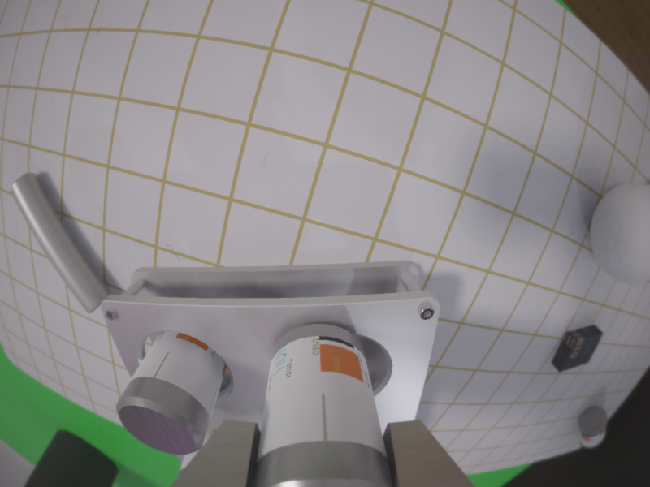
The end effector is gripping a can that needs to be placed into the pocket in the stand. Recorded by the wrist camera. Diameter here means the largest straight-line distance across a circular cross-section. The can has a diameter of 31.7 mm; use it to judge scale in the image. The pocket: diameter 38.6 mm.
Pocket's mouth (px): [337, 375]
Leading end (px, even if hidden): [318, 356]
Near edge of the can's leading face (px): [315, 325]
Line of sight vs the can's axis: 42 degrees
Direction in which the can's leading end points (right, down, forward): [-0.03, -0.32, 0.95]
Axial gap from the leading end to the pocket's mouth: 0.2 mm
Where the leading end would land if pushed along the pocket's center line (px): [318, 355]
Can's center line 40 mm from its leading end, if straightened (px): [320, 455]
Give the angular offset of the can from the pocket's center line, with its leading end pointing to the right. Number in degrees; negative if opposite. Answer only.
0
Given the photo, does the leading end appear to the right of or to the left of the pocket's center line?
Left
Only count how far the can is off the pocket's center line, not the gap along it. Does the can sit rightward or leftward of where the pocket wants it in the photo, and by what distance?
Leftward, 6.4 mm
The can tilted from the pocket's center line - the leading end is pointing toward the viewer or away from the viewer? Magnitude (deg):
0 degrees
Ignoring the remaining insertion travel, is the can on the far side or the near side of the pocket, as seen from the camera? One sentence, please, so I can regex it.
It is on the near side.
